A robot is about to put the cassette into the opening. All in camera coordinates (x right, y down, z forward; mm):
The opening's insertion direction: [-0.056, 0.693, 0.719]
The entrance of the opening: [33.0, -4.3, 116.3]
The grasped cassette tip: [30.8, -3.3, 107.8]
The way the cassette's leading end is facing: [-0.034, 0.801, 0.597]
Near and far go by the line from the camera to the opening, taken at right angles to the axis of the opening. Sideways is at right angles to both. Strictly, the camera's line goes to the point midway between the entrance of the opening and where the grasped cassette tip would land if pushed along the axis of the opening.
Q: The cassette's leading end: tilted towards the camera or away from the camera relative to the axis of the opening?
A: towards
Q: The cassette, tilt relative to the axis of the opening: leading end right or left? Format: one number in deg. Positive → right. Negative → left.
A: 5
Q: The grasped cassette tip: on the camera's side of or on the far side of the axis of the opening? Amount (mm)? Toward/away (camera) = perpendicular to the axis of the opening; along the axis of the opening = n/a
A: camera's side, 7 mm
